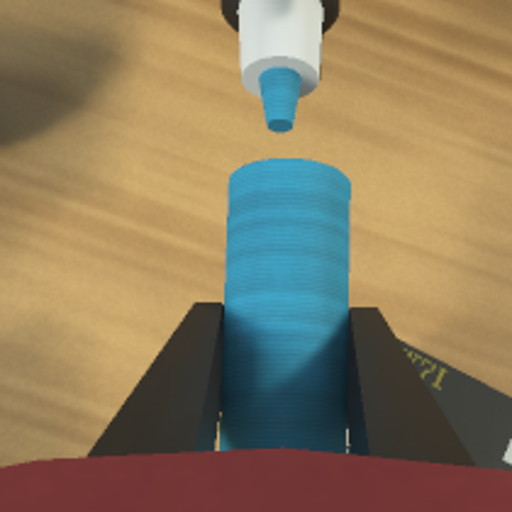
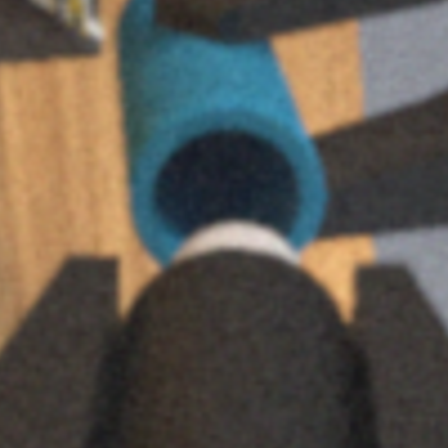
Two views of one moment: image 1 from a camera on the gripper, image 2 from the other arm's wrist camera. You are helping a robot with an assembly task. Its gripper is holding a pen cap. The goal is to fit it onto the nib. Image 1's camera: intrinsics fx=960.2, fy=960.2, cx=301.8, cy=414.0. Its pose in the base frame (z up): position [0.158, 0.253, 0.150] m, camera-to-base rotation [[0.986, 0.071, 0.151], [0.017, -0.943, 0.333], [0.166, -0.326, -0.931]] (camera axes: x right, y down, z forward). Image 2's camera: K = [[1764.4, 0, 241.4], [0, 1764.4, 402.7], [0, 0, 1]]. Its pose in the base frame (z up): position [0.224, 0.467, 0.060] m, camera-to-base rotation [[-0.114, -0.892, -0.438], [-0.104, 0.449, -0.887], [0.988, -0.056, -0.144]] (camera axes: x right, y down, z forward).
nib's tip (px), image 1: (279, 125)
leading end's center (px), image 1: (289, 182)
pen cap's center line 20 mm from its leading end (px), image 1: (285, 324)
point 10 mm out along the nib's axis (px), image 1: (279, 192)
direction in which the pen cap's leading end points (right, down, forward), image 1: [0.02, -0.99, 0.15]
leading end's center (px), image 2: (226, 200)
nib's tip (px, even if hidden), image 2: (237, 252)
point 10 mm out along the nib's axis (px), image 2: (238, 206)
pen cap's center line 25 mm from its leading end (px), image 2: (206, 110)
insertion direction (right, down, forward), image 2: [-0.01, 0.47, -0.88]
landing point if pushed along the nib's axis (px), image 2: (225, 236)
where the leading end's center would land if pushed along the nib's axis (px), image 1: (289, 129)

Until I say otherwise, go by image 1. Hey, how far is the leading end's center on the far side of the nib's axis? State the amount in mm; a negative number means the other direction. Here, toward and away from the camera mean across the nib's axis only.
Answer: +1

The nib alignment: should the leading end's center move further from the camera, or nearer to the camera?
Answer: nearer

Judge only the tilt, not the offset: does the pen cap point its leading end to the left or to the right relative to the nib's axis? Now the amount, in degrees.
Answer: 1 degree right

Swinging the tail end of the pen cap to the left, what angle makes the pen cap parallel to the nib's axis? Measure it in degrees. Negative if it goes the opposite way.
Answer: -1

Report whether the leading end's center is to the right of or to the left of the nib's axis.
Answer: right

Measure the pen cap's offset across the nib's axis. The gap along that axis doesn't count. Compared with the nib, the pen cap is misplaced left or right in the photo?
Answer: Right

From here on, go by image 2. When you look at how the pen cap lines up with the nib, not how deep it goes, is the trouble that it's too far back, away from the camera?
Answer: No

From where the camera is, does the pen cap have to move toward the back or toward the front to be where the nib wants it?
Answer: back
